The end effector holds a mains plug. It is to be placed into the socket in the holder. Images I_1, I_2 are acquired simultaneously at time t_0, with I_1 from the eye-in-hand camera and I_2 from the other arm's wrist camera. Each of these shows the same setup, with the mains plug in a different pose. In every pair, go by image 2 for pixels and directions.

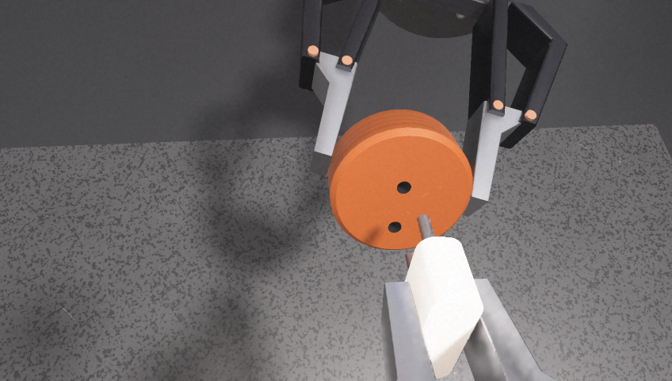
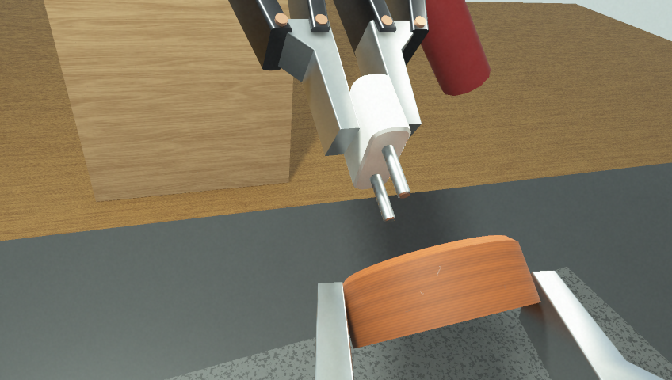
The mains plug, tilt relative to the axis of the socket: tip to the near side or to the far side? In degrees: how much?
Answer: 7° to the near side
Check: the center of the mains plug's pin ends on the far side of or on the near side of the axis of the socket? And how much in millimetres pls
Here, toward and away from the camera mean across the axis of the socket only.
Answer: 2 mm to the near side
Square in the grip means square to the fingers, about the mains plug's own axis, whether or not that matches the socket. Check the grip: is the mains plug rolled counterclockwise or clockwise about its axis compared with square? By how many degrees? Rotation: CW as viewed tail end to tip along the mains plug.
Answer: 6° clockwise
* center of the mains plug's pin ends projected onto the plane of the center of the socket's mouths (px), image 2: [413, 266]
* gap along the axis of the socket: 20 mm

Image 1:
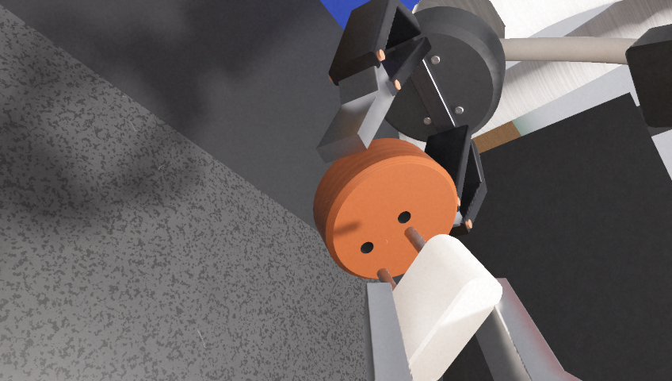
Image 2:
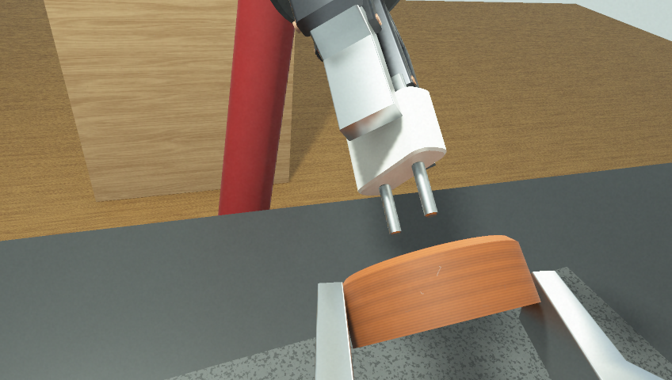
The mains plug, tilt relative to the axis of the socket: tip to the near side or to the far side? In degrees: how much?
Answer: 2° to the near side
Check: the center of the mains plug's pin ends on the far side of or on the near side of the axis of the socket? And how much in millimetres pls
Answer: 2 mm to the far side
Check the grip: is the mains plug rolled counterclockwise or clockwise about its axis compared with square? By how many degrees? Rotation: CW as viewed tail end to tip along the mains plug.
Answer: 31° clockwise
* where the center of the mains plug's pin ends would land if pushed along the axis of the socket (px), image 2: [424, 265]
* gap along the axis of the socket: 14 mm

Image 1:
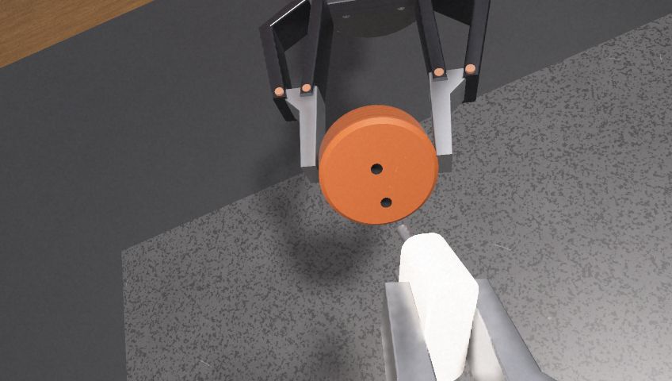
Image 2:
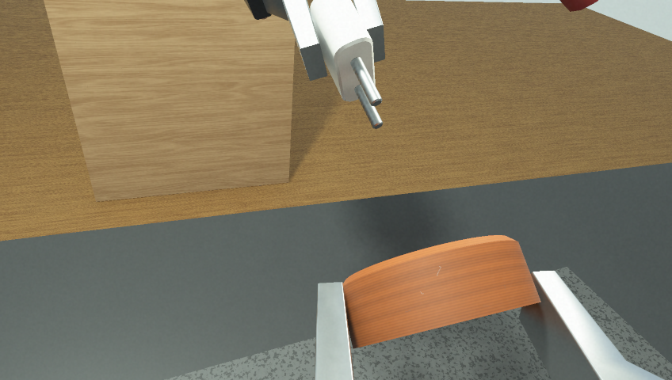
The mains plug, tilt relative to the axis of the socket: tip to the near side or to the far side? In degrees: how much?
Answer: 2° to the far side
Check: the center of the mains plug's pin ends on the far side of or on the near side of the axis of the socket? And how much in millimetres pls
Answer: 2 mm to the near side
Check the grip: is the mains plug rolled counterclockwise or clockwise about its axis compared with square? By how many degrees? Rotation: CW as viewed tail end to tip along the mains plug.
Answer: 0°
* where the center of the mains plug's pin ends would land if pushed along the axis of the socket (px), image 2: [422, 264]
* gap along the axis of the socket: 56 mm

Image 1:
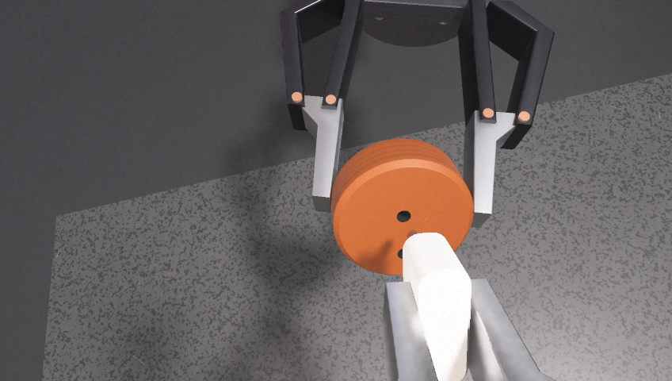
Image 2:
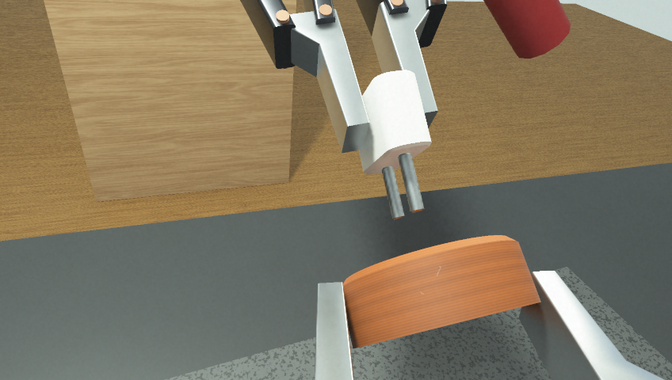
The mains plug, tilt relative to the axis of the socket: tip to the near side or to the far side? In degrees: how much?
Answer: 11° to the far side
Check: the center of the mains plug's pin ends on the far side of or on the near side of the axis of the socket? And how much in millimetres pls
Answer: 2 mm to the near side
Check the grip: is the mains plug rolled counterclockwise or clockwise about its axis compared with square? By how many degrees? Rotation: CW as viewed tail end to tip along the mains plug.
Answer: 4° counterclockwise
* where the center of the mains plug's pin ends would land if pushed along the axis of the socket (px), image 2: [422, 264]
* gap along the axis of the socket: 17 mm

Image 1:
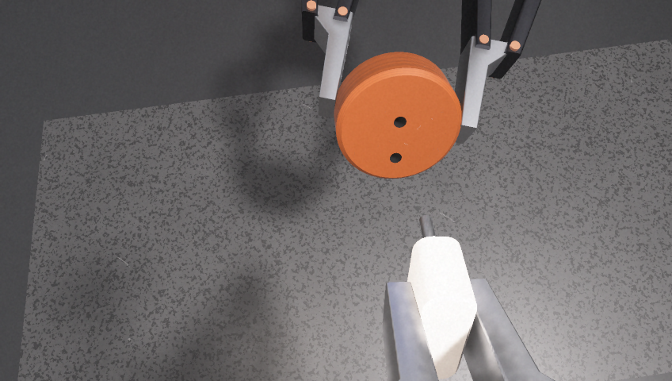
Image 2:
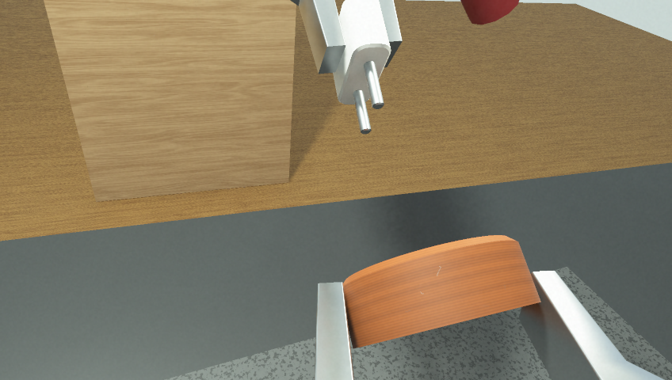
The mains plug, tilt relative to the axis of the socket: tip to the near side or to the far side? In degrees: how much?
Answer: 2° to the near side
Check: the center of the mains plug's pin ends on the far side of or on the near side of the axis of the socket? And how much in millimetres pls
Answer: 5 mm to the far side
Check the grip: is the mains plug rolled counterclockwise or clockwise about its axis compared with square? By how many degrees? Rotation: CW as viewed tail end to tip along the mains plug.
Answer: 0°
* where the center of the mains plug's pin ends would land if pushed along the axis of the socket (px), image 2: [415, 268]
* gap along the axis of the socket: 58 mm
